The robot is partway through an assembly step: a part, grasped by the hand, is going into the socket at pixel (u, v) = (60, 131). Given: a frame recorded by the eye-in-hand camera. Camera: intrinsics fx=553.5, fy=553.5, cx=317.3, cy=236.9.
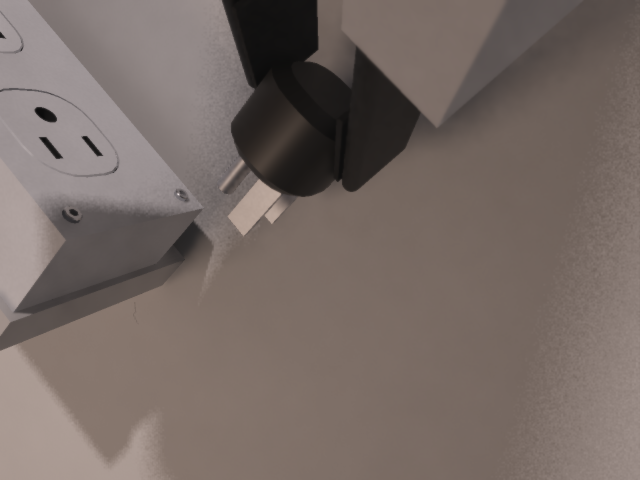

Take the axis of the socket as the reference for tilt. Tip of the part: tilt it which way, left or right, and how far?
2.4° to the left
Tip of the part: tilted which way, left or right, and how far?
2.4° to the right
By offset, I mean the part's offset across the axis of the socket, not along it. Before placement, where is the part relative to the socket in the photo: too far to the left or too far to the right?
It's too far to the right.
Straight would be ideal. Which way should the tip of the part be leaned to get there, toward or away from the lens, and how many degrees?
Toward the lens, 6.3°
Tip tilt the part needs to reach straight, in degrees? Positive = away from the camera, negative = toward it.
-6.3°
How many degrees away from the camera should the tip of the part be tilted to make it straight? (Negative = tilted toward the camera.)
-6.3°
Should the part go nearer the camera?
No
